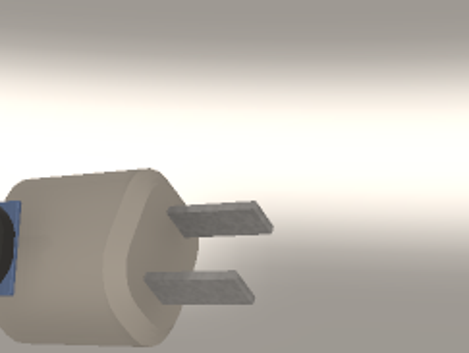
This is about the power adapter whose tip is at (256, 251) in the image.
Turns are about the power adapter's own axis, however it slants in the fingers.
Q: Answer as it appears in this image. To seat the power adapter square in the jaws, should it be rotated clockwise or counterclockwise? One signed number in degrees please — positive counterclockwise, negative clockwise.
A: 27.9
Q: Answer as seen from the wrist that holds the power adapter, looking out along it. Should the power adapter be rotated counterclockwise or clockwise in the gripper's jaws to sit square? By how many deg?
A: clockwise, 27.9°
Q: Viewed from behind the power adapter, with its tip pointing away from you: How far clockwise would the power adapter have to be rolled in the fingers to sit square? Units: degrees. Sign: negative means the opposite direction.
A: 27.9
